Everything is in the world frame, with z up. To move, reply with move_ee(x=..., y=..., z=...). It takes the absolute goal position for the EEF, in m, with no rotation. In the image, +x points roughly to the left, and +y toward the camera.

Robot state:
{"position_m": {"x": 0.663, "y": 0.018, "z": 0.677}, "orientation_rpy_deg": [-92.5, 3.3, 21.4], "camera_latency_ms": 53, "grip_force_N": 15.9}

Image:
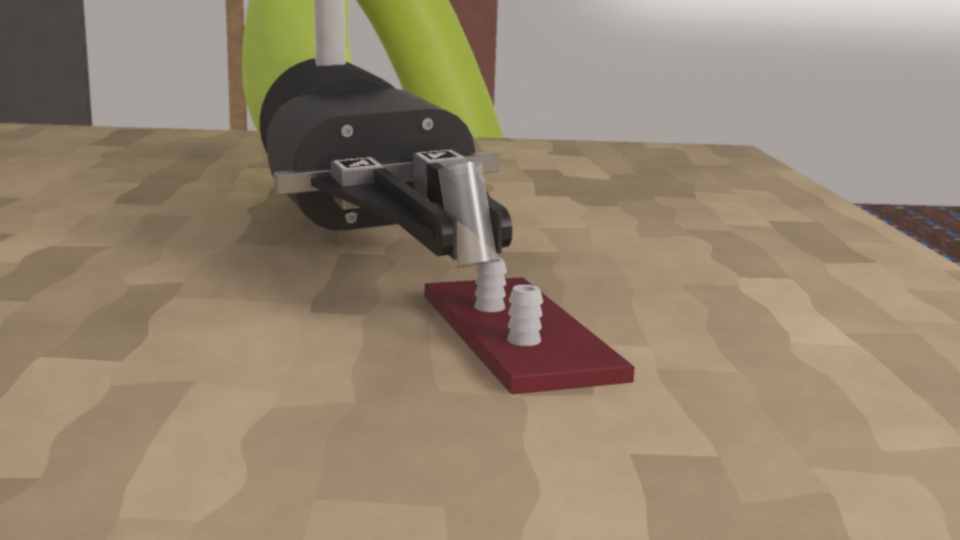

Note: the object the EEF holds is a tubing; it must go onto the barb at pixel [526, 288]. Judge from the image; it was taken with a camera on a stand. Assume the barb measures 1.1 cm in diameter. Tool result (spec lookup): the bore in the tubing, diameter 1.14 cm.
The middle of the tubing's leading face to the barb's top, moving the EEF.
move_ee(x=0.647, y=0.032, z=0.673)
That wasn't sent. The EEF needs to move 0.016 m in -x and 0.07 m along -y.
move_ee(x=0.647, y=-0.052, z=0.677)
